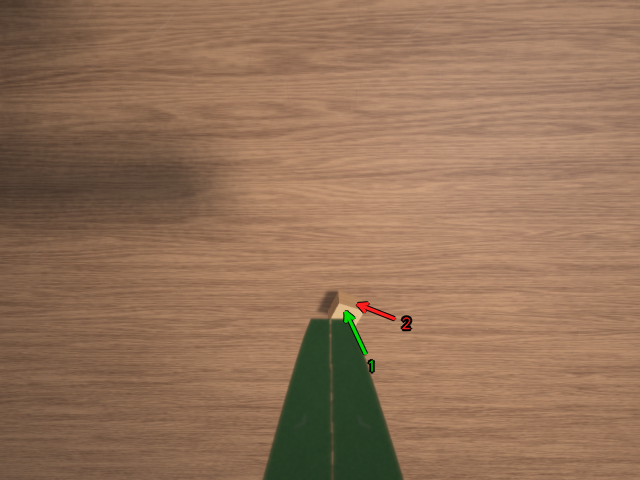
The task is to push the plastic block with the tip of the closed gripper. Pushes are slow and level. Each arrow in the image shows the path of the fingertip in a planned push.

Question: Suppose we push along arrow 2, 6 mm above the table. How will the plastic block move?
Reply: It slides, and turns counterclockwise by about 25° (seen from above).
